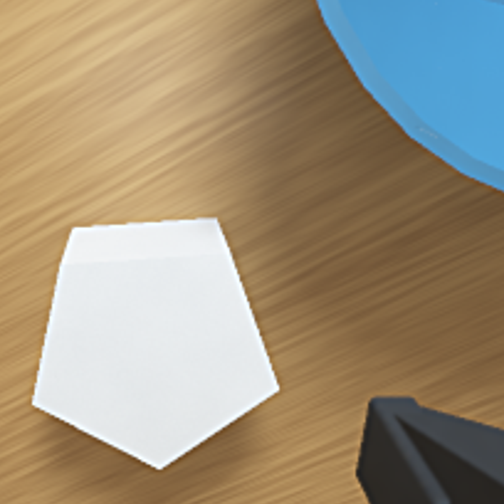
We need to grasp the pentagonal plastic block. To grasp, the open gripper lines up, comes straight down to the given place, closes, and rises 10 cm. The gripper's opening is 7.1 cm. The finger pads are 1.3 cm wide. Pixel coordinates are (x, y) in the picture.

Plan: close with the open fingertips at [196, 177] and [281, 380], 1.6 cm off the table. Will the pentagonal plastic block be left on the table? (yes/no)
no
